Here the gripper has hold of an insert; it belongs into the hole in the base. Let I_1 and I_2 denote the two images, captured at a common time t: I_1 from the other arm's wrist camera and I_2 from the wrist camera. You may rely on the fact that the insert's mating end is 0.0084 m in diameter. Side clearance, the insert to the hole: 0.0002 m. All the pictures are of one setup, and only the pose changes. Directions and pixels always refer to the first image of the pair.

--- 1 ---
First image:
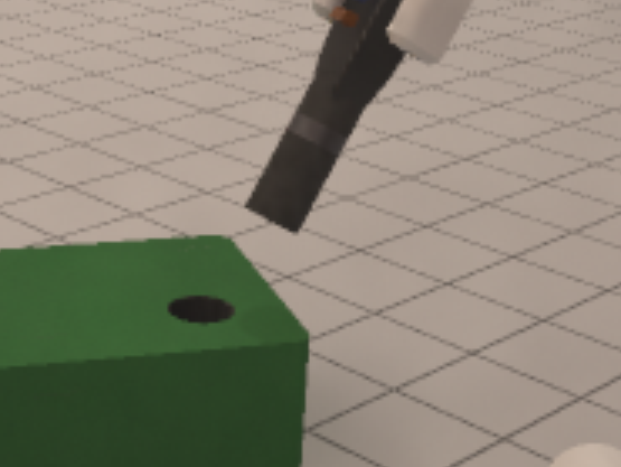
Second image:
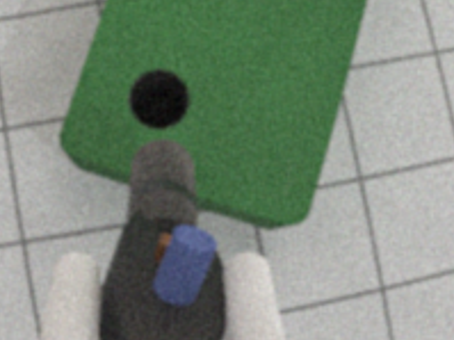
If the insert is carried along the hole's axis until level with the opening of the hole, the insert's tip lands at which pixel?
[266, 292]
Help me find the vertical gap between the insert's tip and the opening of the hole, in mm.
11.0 mm

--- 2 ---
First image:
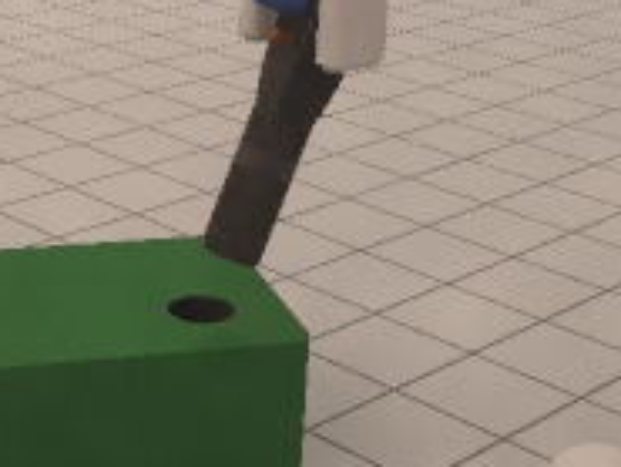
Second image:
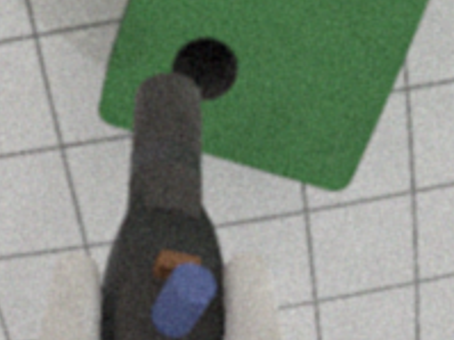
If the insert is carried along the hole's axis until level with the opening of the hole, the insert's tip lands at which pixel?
[225, 322]
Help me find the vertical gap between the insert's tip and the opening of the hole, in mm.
9.8 mm

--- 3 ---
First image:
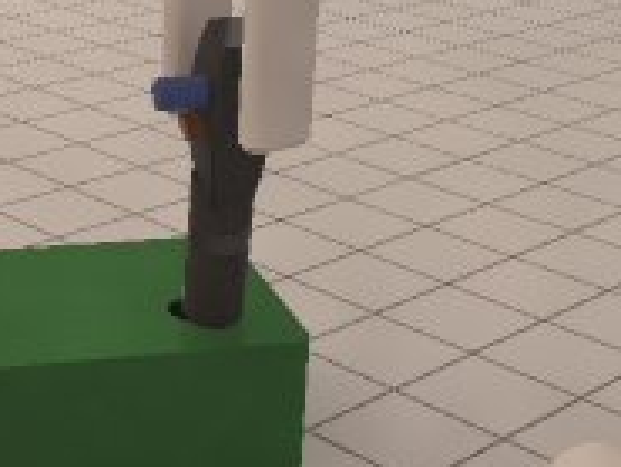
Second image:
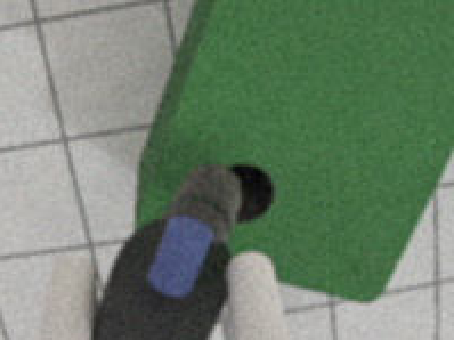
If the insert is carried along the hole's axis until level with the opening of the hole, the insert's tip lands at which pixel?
[212, 322]
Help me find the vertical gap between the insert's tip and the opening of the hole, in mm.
1.7 mm
